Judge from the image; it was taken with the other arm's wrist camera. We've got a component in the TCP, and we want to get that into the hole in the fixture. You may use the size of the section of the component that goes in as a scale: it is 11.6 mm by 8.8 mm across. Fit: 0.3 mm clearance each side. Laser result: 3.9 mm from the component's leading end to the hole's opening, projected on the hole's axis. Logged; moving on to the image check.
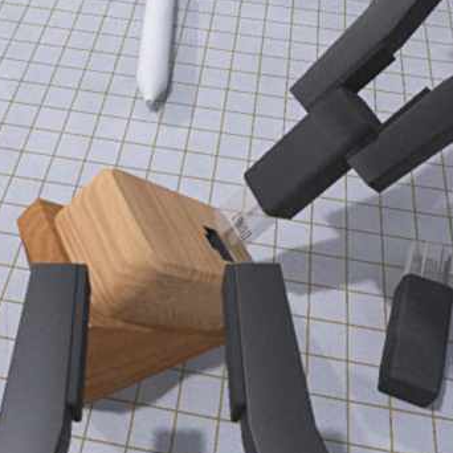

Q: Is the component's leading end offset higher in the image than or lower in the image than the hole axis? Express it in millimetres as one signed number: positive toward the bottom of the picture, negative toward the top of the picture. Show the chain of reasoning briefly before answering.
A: Tip at (229, 230), hole at (219, 244)
Gap along the axis ≈ 3.9 mm
Pushed straight in, it lands at (218, 238)
Its miss has a component of 4.5 px toward the top of the picture
Scale that way ≈ 3.6 px/mm
Offset = 4.5 / 3.6 = 1.2 mm
So: -1.2
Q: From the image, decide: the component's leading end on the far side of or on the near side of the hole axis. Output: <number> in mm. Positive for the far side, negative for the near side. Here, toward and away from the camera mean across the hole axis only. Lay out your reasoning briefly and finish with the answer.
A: Tip at (229, 230), hole at (219, 244)
Gap along the axis ≈ 3.9 mm
Pushed straight in, it lands at (218, 238)
Its miss has a component of 3.5 px to the far side
Scale that way ≈ 1.15 px/mm
Offset = 3.5 / 1.15 = 3.0 mm
So: 3.0
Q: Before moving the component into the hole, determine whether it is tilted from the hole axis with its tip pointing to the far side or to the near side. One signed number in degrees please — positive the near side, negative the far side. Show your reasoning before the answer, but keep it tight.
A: If it were straight, the component would be seen about 73° from end-on
It's seen about 63° from end-on
Its rear end leans 73 - 63 = 10° to the near side, so its tip points to the far side
So: -10
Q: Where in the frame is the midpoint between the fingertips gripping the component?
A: (332, 139)
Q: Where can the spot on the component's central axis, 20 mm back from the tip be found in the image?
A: (279, 185)
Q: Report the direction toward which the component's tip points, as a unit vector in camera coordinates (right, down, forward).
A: [-0.61, 0.63, 0.48]
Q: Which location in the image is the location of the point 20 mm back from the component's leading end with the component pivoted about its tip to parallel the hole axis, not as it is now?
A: (282, 184)
